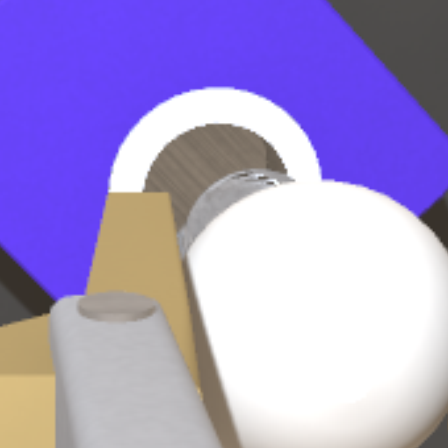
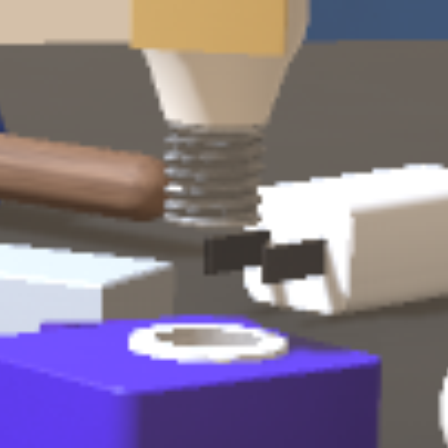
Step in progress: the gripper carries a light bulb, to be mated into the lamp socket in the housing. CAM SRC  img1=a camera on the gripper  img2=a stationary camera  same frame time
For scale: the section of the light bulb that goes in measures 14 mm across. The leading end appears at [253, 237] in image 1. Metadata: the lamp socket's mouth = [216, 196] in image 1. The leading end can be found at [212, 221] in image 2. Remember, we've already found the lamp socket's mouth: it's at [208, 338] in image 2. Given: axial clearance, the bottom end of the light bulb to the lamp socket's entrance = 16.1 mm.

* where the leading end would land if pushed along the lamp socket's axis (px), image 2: [209, 336]

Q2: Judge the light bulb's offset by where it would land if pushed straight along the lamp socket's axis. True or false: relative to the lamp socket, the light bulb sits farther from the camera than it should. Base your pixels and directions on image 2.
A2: True

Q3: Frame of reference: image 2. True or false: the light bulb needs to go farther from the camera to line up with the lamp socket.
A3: False
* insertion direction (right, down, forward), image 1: [-0.09, -0.29, 0.95]
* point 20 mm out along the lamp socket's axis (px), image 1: [249, 248]
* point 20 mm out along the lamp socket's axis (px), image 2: [213, 194]
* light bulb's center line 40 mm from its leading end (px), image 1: [344, 375]
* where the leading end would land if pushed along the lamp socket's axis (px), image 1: [226, 196]
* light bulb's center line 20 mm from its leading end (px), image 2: [217, 75]
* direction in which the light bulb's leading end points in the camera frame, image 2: [-0.04, 0.97, 0.26]
